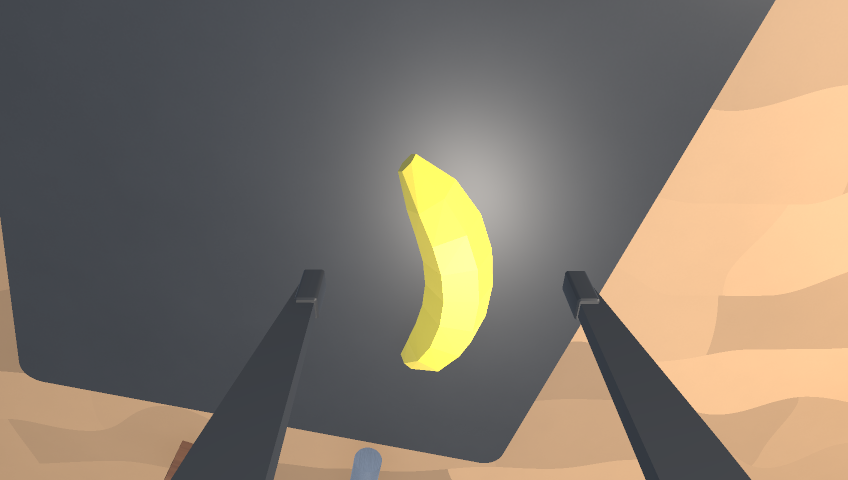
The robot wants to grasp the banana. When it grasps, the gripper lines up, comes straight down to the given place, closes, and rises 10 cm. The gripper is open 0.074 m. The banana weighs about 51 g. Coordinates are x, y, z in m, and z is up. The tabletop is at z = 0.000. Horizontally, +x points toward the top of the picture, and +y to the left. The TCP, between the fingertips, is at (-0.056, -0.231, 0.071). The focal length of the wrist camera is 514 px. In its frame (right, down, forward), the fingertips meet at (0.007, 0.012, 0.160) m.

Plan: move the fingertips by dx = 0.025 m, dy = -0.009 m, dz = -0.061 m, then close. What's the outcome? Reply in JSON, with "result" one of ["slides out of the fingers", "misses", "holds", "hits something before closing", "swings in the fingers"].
{"result": "misses"}

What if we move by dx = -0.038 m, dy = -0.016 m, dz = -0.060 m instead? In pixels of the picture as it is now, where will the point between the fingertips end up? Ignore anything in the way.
(473, 271)

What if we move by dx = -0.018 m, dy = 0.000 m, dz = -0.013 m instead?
(442, 301)
